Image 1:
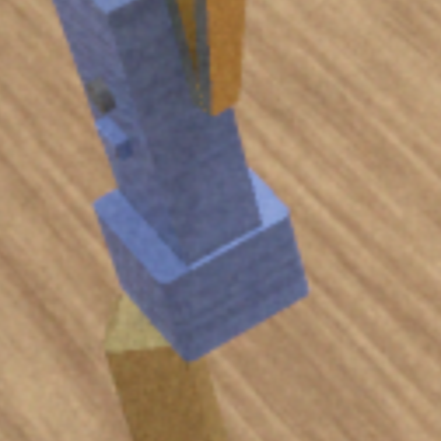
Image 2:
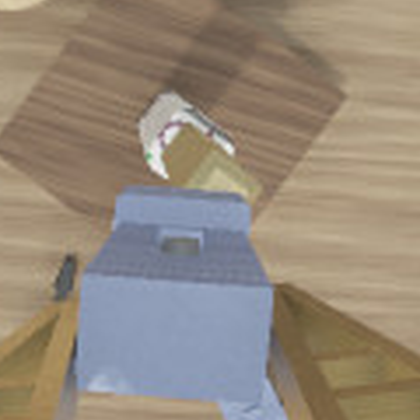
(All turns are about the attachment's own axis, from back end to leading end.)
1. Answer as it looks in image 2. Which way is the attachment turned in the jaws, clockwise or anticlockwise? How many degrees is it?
Clockwise, 9.1 degrees
